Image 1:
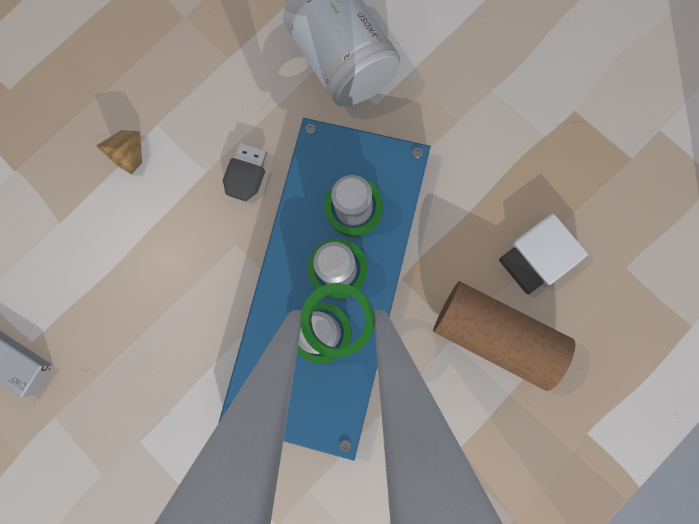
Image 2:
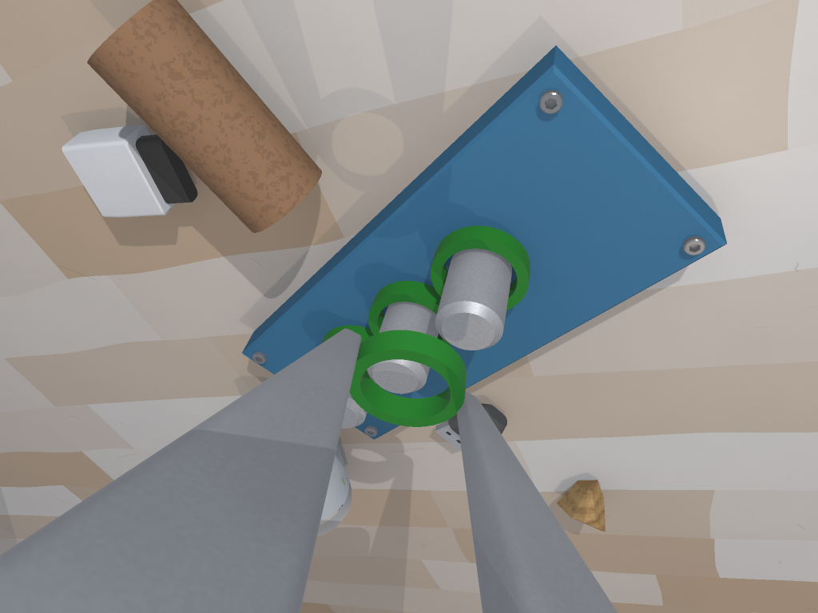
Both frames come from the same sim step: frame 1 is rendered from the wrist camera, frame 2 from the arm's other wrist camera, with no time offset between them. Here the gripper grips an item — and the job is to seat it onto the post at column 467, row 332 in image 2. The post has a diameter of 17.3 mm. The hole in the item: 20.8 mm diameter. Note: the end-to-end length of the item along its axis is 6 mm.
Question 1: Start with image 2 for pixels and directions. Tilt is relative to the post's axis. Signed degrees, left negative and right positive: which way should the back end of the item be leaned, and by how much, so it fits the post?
-3.6°

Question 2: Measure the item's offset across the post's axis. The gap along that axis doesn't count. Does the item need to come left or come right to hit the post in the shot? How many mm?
Right, 11.5 mm

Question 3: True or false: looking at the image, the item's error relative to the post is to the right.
False
